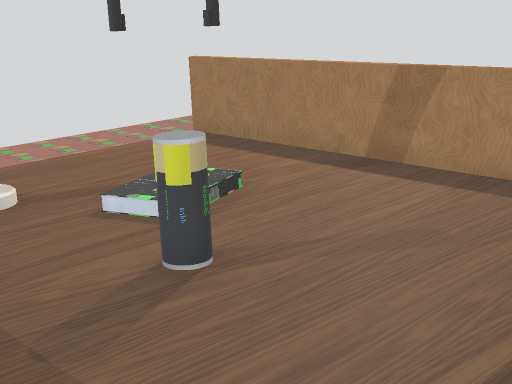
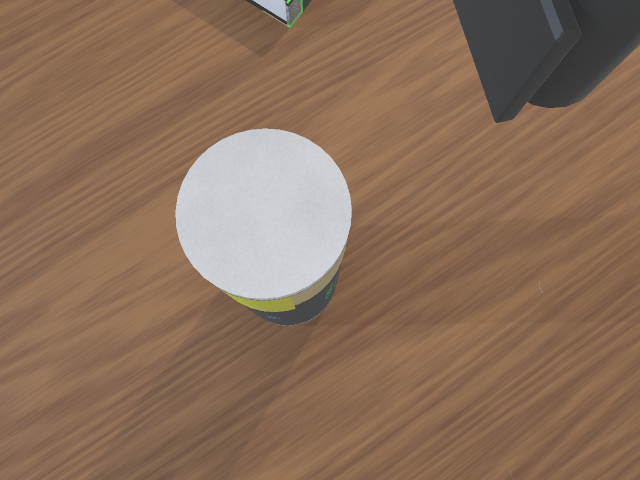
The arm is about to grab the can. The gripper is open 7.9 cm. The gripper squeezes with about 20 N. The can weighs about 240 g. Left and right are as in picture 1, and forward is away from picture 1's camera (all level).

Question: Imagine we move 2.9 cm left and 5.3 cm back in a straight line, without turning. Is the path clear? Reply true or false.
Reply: true
